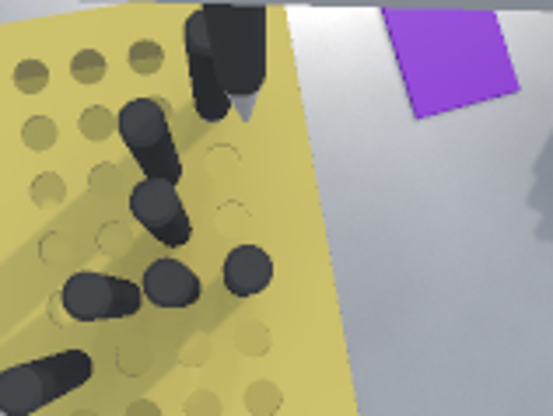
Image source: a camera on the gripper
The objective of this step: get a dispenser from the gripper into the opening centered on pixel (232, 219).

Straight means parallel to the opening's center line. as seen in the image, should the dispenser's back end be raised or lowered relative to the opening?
it should be lowered.
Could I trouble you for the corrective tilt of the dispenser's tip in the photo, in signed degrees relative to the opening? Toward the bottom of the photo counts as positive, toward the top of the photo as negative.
-2°
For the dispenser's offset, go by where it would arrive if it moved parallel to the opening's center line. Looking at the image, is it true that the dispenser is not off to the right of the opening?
No
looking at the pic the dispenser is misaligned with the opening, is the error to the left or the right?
to the right
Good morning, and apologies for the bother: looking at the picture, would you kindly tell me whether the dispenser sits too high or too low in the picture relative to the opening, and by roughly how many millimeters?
Too high, by 16.3 mm
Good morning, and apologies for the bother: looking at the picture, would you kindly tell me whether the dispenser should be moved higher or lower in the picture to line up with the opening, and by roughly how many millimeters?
Lower, by 16.3 mm
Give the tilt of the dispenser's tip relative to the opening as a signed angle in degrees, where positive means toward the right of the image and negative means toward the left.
+2°
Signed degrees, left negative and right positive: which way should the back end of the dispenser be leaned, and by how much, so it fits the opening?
+2°
